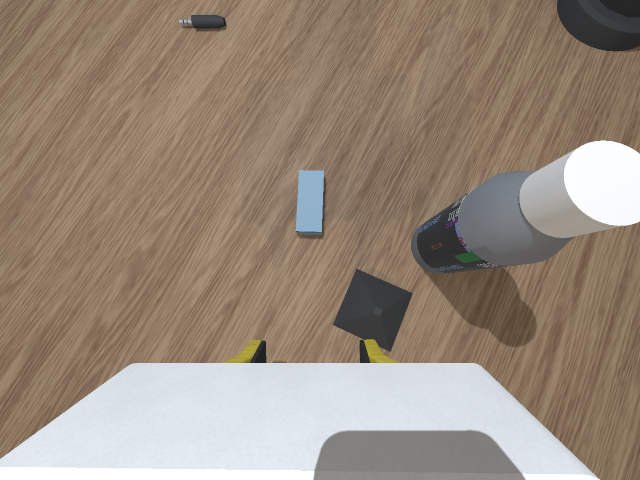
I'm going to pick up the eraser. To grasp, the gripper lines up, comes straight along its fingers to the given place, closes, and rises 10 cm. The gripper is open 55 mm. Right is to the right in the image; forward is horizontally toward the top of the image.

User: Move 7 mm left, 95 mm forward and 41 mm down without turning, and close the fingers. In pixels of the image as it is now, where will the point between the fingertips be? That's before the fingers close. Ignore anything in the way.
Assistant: [307, 215]

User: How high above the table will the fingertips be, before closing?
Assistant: 5 mm

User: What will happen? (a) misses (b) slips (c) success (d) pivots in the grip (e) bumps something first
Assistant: c

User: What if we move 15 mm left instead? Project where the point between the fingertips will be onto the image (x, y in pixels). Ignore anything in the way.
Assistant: [286, 351]

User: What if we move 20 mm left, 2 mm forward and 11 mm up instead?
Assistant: [275, 351]
